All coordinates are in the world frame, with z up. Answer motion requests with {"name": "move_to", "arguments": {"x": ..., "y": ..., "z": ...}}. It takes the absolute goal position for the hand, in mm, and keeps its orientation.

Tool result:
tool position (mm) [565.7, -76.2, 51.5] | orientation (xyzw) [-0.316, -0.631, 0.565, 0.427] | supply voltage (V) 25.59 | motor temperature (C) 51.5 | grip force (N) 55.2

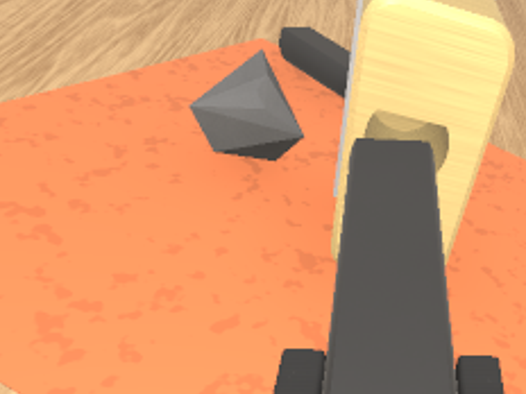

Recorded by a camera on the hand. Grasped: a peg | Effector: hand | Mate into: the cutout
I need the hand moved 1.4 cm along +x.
{"name": "move_to", "arguments": {"x": 579.7, "y": -76.2, "z": 51.5}}
